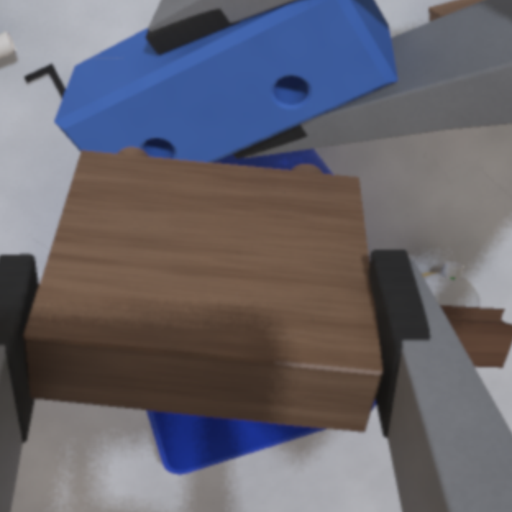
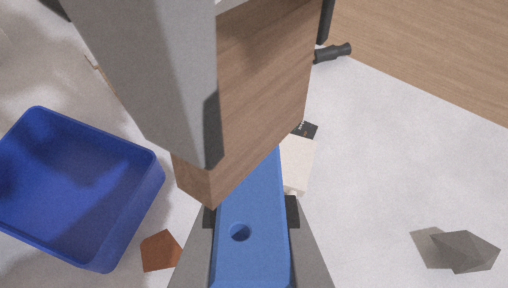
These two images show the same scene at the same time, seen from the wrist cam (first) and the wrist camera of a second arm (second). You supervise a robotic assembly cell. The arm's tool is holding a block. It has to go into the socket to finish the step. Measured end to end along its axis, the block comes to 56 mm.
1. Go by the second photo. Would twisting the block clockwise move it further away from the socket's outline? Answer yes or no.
Yes

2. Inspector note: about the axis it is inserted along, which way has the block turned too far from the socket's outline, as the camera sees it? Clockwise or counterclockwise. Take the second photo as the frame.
clockwise

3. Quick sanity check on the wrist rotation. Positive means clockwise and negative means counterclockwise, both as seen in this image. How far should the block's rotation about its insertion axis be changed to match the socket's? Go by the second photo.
-36°

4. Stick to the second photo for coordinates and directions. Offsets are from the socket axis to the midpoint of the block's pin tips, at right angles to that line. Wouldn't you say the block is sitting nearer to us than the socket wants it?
Yes

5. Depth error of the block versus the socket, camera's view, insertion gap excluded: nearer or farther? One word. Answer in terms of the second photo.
nearer

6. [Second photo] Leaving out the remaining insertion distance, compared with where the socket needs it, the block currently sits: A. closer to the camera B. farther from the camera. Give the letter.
A

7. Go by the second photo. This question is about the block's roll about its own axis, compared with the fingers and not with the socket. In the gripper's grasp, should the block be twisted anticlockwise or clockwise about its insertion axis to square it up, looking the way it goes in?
Anticlockwise

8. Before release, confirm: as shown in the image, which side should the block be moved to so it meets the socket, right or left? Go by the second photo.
Left

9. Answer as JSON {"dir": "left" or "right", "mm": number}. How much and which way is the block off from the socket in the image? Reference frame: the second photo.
{"dir": "right", "mm": 2.7}

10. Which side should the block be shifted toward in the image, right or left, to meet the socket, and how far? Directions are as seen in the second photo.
Left, 2.7 mm

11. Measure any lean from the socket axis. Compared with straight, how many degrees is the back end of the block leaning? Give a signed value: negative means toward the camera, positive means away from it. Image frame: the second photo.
-2°
